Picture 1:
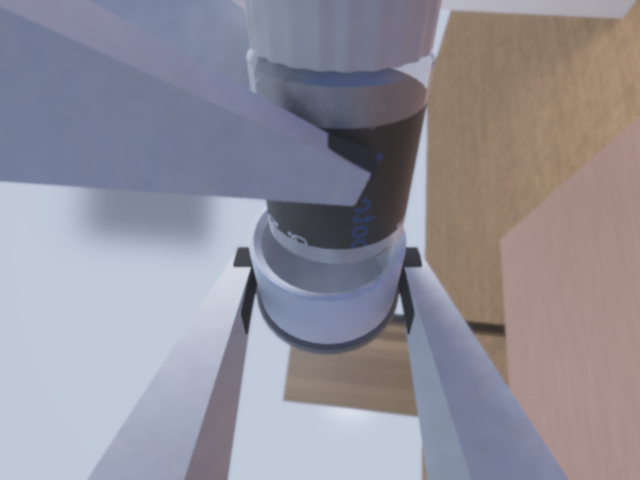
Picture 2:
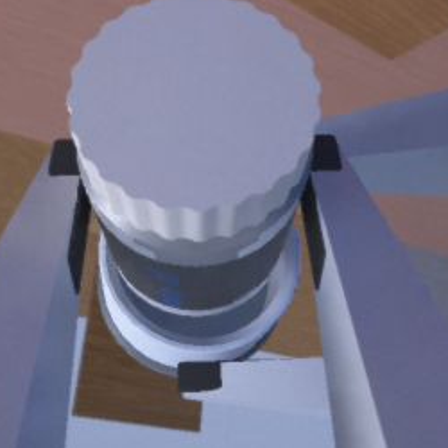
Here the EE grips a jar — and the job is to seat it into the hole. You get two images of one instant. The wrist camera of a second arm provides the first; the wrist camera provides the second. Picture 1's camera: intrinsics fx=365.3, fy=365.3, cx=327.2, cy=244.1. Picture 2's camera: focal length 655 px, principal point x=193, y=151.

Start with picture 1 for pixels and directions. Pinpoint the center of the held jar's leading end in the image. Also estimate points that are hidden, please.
x=336, y=221
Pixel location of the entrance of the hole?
x=327, y=233
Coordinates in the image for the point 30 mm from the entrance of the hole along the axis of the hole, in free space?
x=327, y=143
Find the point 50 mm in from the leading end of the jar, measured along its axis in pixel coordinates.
x=341, y=18
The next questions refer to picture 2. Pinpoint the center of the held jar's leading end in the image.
x=196, y=232
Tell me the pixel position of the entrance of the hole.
x=201, y=247
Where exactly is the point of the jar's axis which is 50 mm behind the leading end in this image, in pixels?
x=194, y=120
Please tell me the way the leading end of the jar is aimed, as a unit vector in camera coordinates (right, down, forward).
[0.01, 0.45, 0.89]
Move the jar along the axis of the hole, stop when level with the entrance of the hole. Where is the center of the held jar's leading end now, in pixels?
x=194, y=237
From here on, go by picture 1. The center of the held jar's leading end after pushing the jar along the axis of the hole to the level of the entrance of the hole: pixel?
x=335, y=229
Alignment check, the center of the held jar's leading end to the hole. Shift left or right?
left
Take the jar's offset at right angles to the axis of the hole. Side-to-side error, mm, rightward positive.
2.4 mm
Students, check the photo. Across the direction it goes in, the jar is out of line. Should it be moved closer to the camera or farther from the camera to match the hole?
Closer
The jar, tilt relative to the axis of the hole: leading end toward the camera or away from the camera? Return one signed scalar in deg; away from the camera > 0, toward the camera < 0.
-5
